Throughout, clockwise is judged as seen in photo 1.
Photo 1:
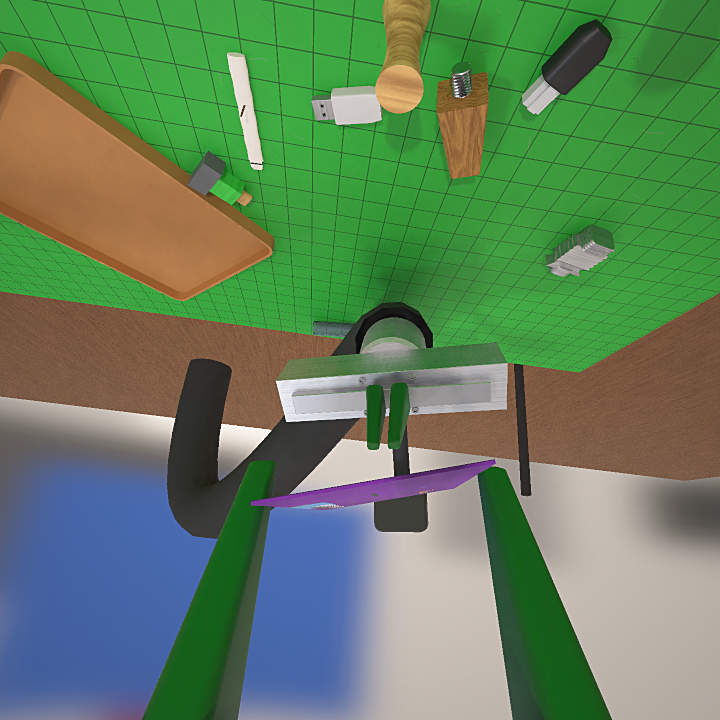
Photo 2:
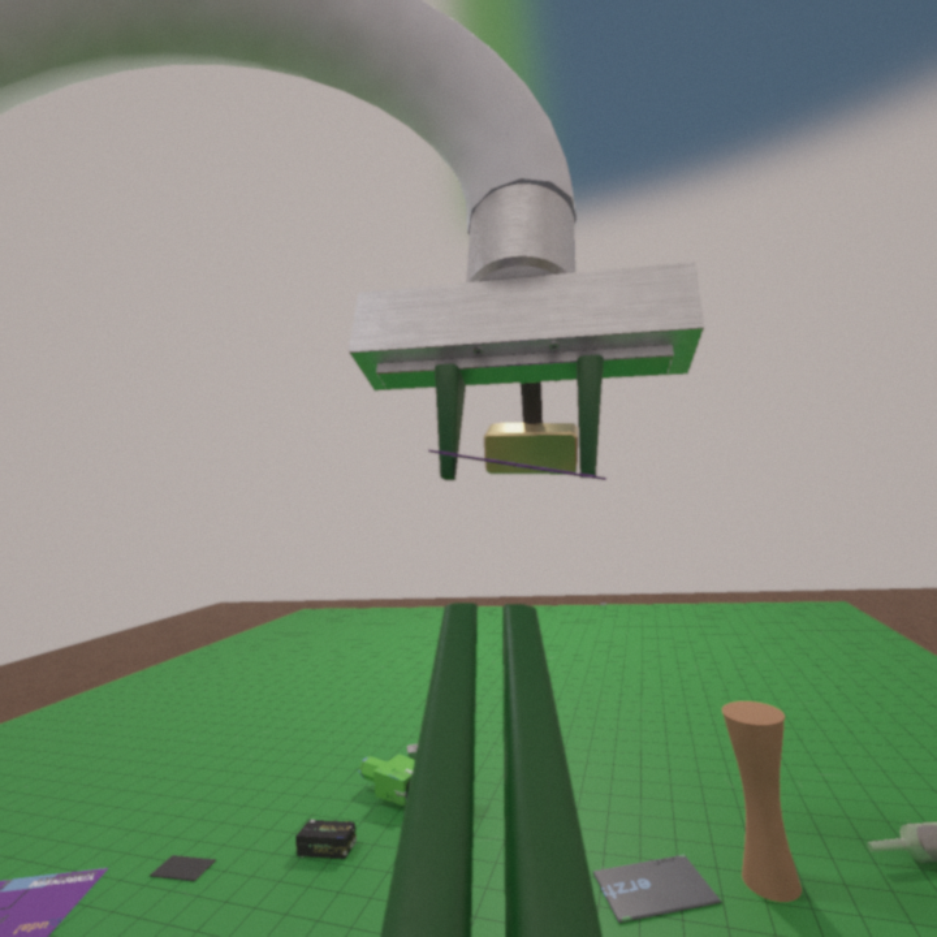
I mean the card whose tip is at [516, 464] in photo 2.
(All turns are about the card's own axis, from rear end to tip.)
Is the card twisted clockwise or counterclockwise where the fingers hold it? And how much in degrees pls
10° counterclockwise
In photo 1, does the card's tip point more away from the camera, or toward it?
Away
